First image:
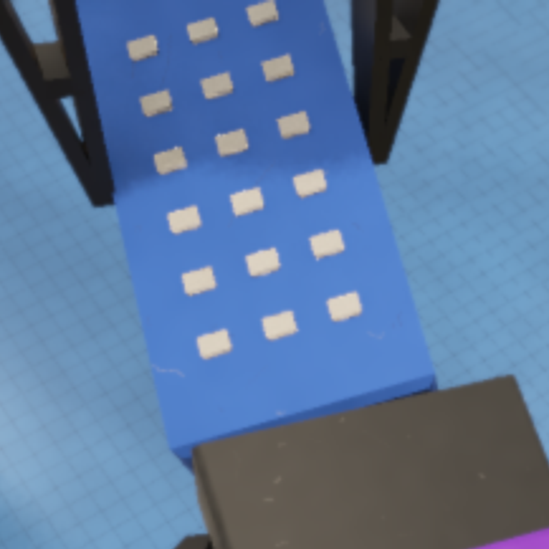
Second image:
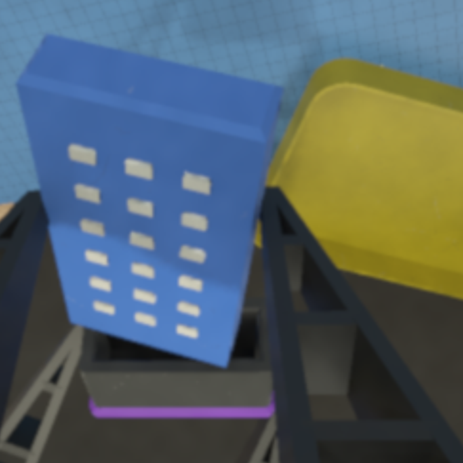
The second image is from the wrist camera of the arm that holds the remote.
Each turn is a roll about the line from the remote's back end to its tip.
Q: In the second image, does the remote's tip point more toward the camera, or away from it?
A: away

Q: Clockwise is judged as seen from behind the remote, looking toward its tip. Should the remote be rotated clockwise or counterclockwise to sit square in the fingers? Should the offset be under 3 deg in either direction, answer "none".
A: counterclockwise

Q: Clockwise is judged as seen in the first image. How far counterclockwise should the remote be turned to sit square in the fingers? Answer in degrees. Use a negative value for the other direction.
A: -15.9
